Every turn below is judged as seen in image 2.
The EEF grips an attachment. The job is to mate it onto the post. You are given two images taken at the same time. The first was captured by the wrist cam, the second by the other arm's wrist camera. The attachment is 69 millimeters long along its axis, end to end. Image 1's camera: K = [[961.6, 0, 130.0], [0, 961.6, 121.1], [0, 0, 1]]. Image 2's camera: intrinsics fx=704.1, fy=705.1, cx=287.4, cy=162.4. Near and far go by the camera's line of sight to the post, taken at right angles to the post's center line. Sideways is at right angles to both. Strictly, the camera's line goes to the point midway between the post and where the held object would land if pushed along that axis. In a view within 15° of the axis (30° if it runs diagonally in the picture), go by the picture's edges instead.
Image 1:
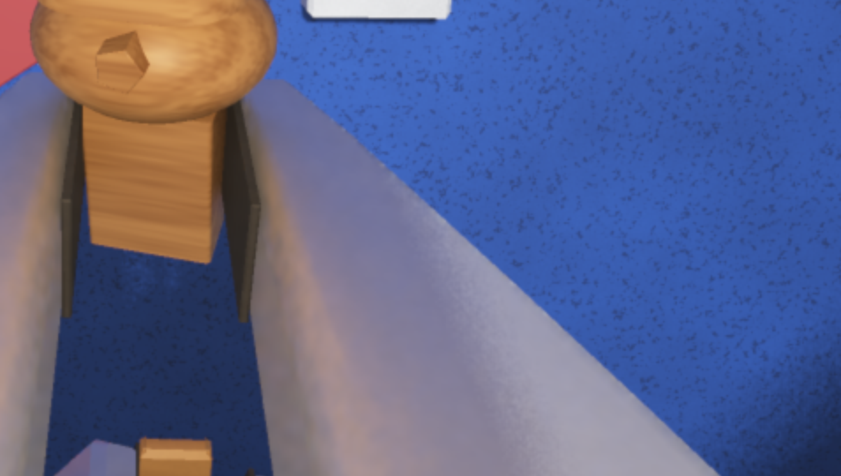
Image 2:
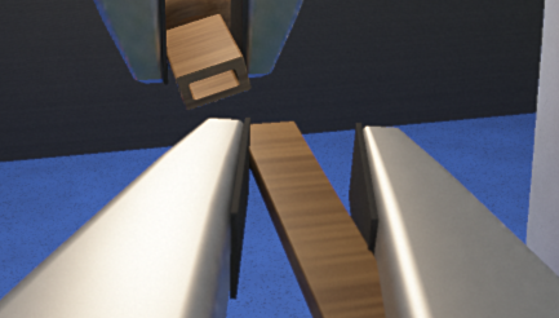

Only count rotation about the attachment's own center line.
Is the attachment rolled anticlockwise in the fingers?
Yes

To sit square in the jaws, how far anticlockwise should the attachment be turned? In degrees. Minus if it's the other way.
-15
